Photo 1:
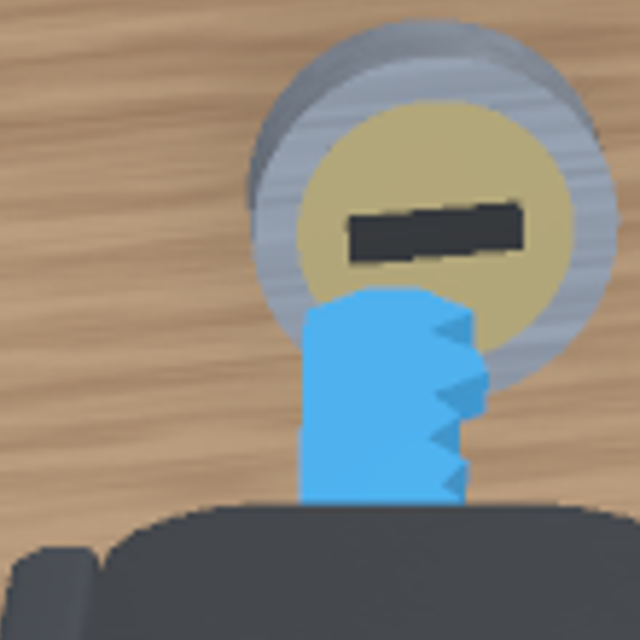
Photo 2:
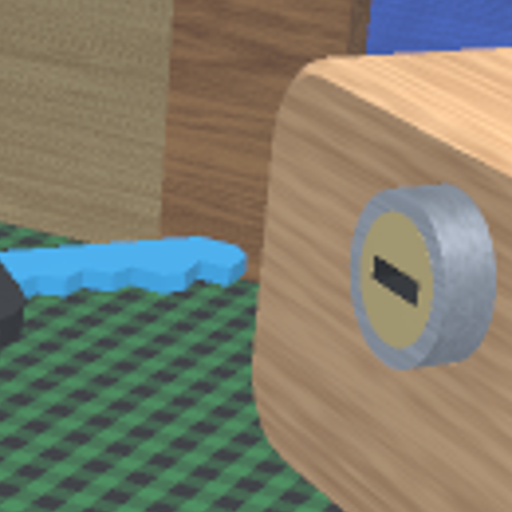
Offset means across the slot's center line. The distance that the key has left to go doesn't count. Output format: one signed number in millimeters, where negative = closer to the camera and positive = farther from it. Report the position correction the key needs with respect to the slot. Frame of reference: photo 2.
-1.8

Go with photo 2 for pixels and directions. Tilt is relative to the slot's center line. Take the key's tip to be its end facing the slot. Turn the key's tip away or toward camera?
away

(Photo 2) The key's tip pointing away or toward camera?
toward

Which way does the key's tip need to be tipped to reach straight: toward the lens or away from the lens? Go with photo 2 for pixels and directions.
Away from the lens, by 3°.

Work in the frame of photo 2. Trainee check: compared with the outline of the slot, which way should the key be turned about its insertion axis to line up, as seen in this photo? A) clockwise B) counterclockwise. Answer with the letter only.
B

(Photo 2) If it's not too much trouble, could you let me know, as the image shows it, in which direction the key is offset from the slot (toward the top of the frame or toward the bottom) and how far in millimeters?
Toward the top of the frame, 3.9 mm
